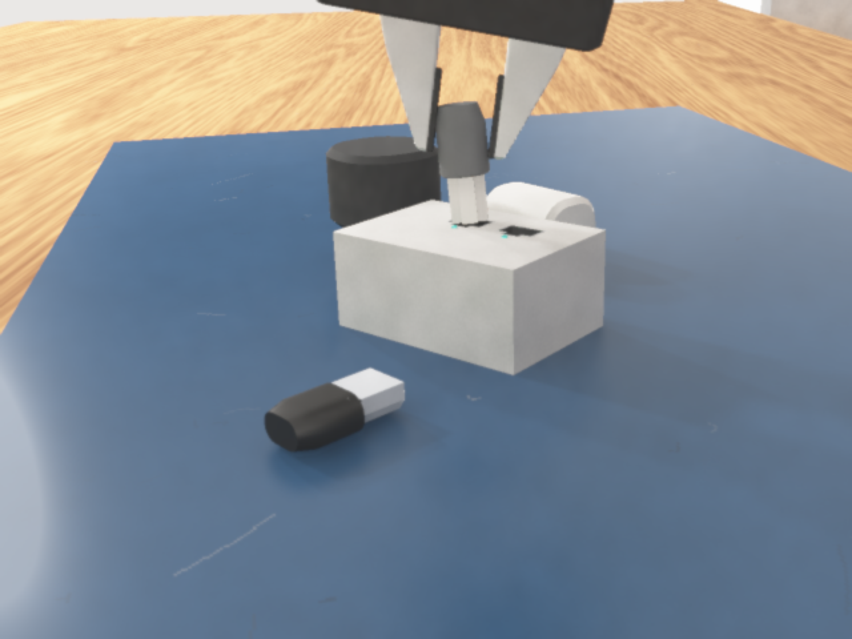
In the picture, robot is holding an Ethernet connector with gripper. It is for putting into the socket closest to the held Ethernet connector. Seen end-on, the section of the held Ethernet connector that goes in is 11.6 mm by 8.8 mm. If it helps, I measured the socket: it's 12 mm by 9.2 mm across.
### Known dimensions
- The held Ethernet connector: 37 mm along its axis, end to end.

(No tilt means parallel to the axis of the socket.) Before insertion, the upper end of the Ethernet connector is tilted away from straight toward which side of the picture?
Left
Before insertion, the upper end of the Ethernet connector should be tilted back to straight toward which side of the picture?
Right
